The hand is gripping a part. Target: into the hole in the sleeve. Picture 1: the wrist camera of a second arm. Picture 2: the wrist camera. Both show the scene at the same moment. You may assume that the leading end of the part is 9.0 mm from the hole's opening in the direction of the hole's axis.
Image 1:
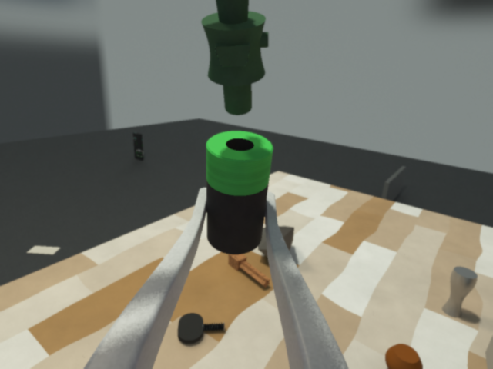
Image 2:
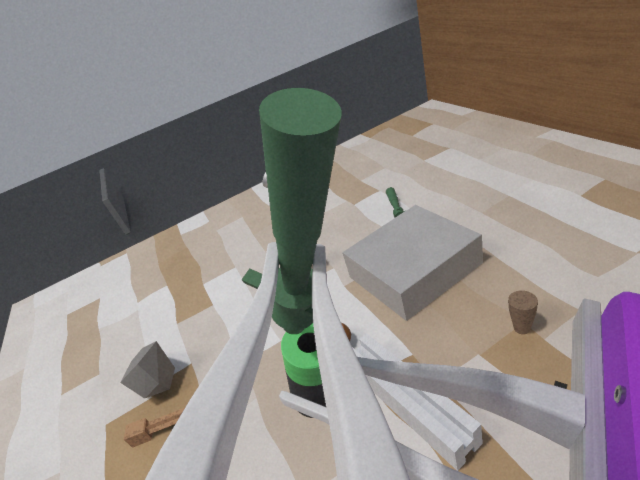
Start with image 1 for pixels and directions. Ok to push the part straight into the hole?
No. Tilt the part's rear end 5.6° to the right and 9.8° further from the camera, pivoting on its tip. Shift the part 1.0 mm to the right and 4.2 mm nearer to the camera. Then push it straight in.
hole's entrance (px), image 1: [239, 144]
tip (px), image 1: [238, 108]
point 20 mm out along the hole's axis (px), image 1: [244, 71]
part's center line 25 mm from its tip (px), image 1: [232, 8]
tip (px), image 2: [294, 324]
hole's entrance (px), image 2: [309, 342]
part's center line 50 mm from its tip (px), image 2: [297, 218]
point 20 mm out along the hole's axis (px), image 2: [304, 303]
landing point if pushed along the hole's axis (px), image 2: [296, 340]
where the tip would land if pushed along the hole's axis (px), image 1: [236, 137]
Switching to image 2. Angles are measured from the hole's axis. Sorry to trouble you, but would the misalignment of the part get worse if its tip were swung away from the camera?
Yes
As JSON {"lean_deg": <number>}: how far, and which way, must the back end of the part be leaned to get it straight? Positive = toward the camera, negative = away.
{"lean_deg": -10.0}
